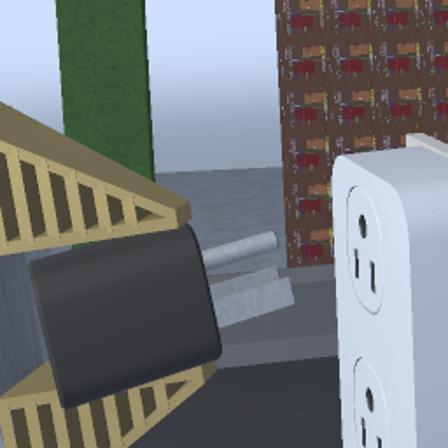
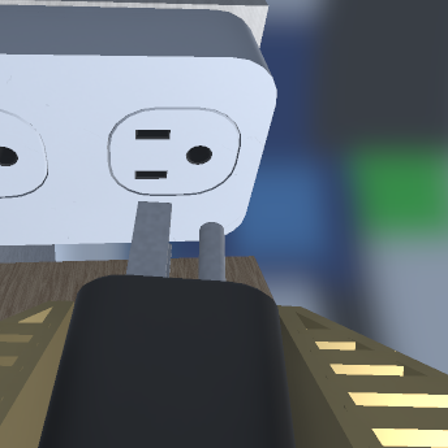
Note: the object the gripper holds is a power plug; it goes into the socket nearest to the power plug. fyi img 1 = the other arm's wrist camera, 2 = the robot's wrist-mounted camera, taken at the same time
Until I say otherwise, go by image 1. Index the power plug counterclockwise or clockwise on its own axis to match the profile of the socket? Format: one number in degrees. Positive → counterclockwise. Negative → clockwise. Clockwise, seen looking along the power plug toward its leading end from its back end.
-3
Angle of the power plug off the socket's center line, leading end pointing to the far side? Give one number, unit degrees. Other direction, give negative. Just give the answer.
-3
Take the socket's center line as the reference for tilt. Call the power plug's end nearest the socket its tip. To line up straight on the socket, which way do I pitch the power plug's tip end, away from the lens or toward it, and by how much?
Away from the lens, 3°
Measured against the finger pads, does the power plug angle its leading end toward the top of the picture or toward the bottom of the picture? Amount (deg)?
3 degrees up
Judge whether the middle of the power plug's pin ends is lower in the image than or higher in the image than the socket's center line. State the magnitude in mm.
0 mm
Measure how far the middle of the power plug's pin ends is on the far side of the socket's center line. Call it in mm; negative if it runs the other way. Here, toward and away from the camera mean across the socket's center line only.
0
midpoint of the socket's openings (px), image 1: (363, 249)
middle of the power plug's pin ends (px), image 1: (281, 263)
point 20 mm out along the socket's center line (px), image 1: (281, 263)
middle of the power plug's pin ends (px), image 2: (181, 226)
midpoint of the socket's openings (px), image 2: (173, 155)
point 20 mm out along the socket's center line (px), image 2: (182, 225)
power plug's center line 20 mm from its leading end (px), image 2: (175, 325)
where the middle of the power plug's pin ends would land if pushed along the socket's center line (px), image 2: (173, 156)
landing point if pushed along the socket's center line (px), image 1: (363, 250)
